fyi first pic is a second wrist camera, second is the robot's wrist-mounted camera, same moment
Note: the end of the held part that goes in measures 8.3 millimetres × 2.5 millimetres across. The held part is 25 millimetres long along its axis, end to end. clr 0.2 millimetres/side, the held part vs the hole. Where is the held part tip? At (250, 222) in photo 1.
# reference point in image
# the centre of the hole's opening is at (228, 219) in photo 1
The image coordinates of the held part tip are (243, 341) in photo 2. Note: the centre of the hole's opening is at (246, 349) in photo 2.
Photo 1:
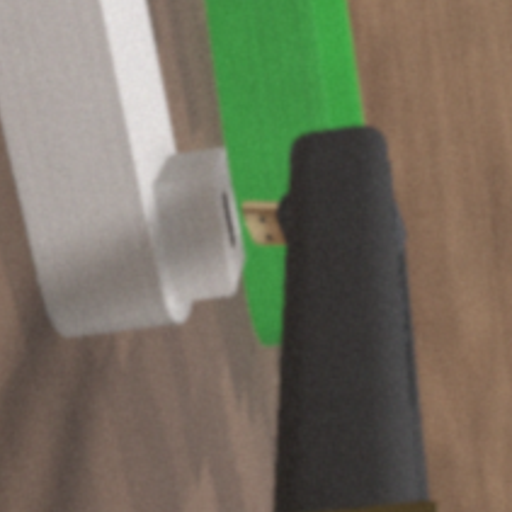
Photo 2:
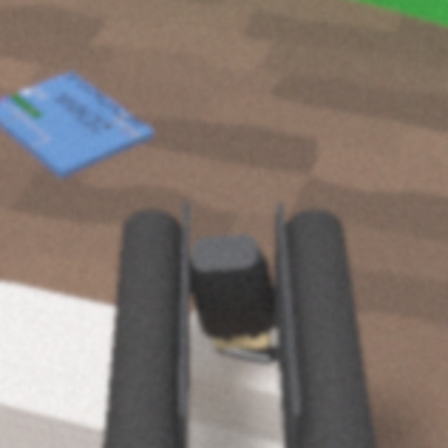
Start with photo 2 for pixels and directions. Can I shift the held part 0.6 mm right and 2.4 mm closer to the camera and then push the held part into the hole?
Not yet. That move goes the wrong way. Swing the held part's back end 6° right and 21° farther from the camera, pivoting on its tip. Turn it 18° clockwise, as seen from its back end. Shift the held part 0.6 mm right and 2.4 mm farther from the camera. Then guide it straight in.
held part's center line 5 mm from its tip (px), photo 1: (278, 223)
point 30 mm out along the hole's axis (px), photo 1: (412, 194)
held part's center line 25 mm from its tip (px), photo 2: (224, 253)
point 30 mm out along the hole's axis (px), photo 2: (250, 180)
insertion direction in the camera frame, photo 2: [0.00, 0.86, 0.51]
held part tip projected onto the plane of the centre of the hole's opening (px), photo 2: (242, 361)
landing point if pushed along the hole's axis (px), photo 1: (226, 225)
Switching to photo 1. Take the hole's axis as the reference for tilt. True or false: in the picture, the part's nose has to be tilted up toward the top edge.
False
